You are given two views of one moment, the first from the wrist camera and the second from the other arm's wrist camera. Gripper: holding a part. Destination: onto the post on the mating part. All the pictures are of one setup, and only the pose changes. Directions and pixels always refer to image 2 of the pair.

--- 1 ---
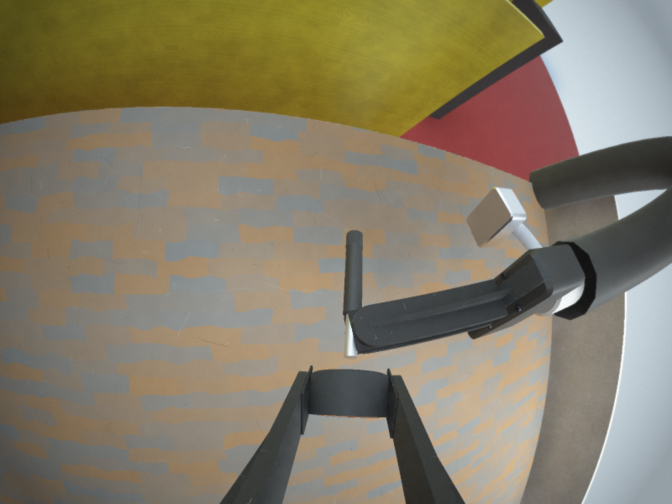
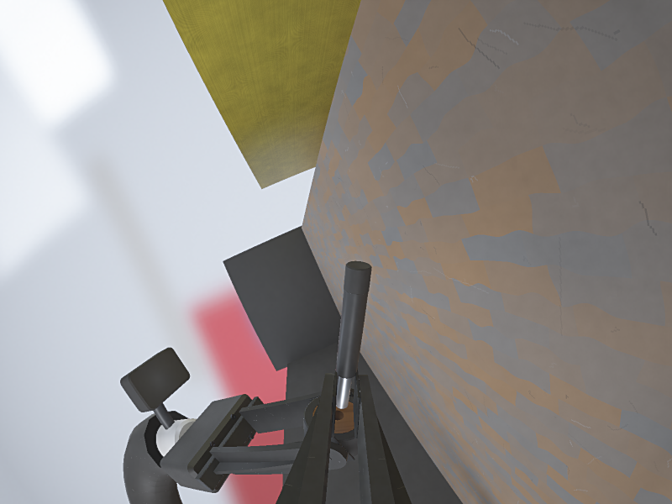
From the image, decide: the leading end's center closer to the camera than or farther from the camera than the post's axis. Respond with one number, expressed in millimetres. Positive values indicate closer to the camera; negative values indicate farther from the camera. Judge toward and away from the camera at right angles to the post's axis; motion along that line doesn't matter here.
-0.3
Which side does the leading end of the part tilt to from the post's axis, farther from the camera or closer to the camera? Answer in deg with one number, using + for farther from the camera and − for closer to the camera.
0
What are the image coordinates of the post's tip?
[341, 404]
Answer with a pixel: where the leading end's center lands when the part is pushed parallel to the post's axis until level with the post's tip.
[338, 403]

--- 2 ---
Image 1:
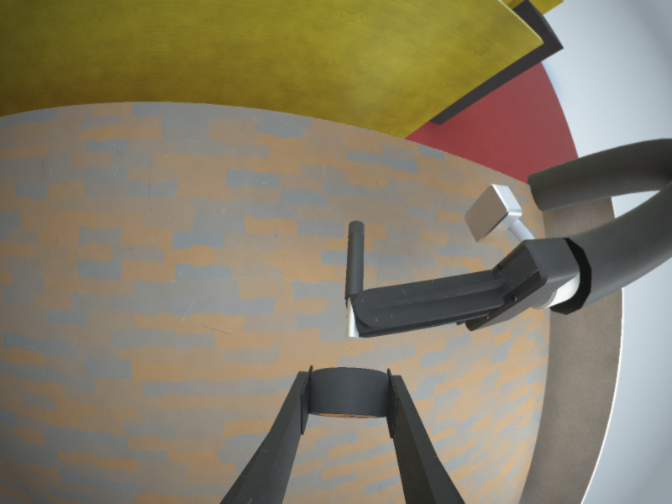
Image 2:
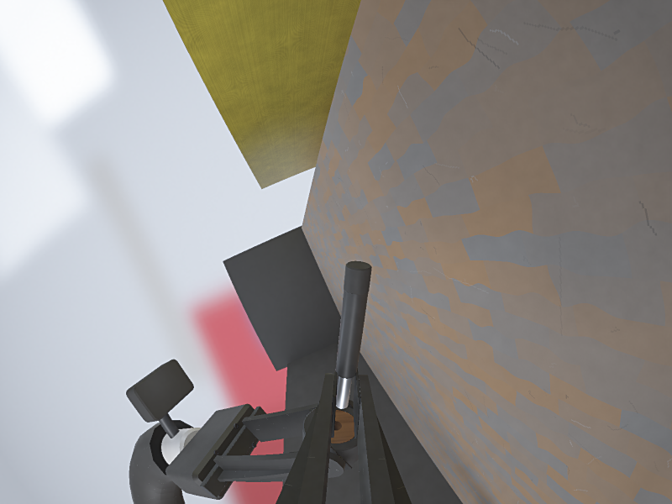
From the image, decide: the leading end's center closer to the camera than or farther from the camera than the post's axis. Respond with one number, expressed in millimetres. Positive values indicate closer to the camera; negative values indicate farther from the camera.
-0.4
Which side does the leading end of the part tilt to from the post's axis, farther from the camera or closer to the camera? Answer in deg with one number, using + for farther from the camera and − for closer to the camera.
1
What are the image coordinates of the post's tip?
[341, 404]
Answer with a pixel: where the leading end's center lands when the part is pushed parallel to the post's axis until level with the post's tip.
[338, 403]

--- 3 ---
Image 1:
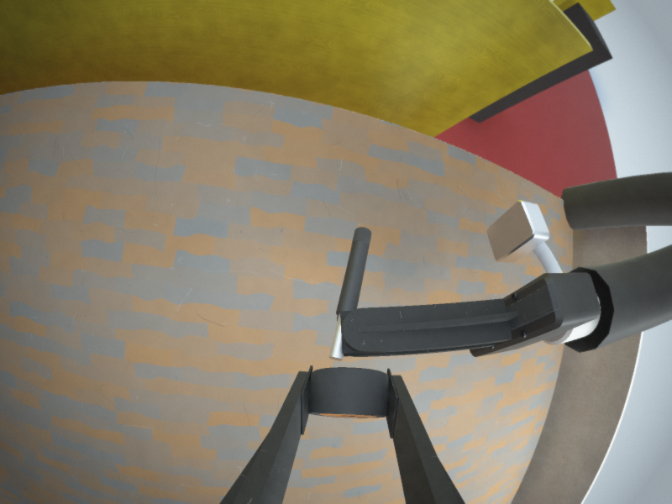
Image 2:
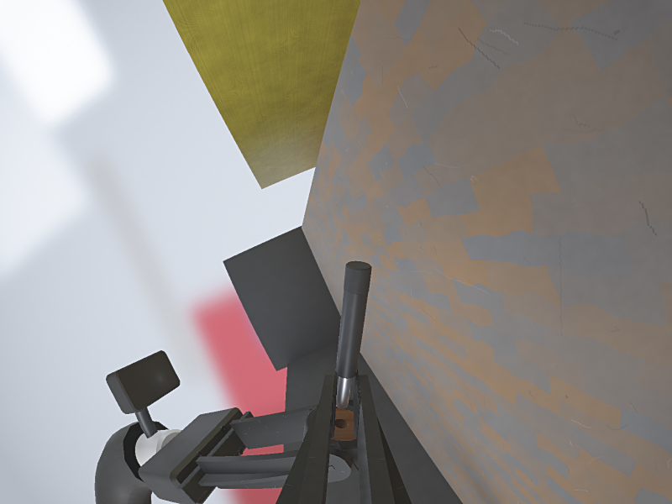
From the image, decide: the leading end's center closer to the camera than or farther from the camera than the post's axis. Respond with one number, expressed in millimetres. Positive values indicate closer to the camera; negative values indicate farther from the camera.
9.2
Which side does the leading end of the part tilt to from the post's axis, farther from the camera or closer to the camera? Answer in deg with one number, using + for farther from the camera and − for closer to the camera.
9
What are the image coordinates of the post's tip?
[341, 404]
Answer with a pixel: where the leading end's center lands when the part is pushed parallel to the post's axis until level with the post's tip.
[342, 416]

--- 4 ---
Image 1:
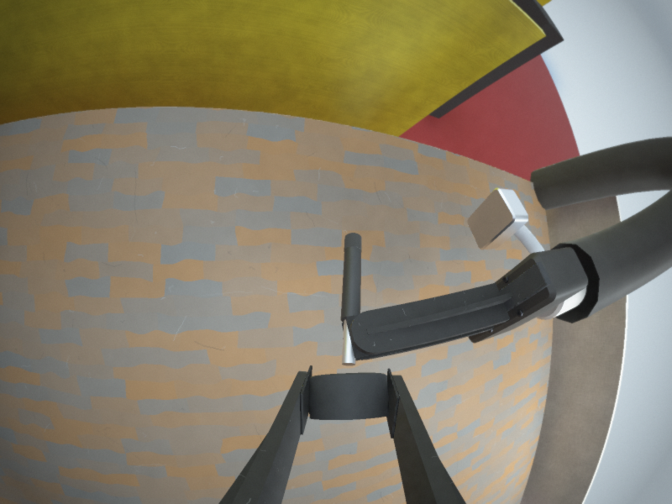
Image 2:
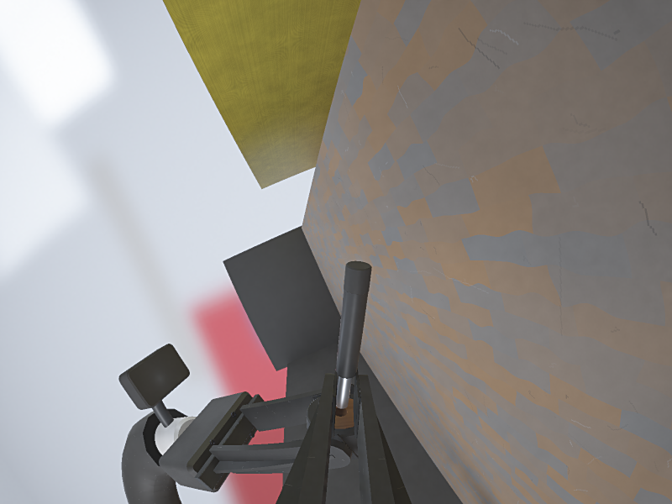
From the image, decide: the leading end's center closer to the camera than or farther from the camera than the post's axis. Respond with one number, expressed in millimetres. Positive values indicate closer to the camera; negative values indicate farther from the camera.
0.0
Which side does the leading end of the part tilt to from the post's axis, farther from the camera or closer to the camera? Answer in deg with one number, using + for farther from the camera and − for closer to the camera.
5
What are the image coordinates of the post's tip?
[341, 404]
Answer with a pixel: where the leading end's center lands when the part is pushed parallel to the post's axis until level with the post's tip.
[341, 404]

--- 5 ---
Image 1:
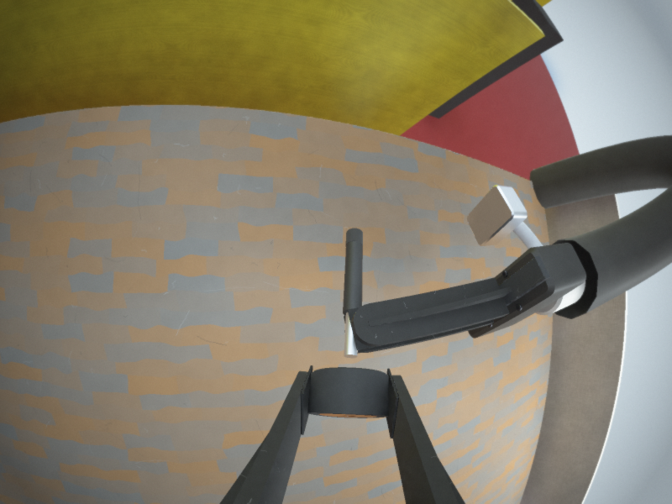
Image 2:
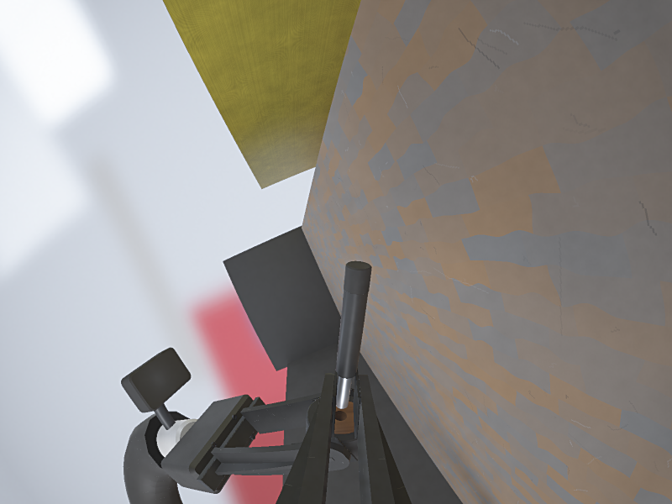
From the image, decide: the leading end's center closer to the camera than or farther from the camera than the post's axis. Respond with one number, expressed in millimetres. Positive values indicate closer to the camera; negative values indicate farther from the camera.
0.0
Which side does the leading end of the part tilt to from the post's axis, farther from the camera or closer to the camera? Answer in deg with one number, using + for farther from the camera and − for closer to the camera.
0
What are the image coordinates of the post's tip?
[341, 404]
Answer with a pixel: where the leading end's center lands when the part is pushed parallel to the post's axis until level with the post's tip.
[341, 404]
